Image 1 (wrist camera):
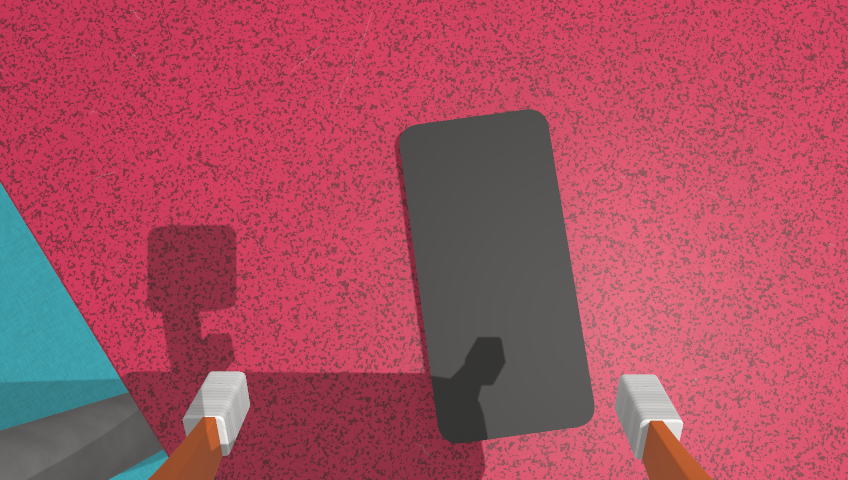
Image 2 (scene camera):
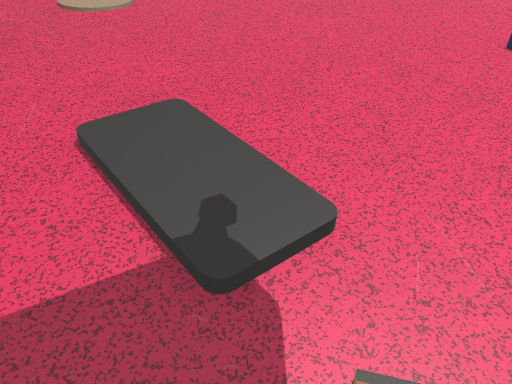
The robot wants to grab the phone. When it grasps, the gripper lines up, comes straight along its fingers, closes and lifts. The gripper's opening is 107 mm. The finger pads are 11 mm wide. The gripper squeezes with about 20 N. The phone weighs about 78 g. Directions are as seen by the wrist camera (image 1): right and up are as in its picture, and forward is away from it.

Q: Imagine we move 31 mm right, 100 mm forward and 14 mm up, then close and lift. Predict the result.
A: It's held firmly, and lifts cleanly.
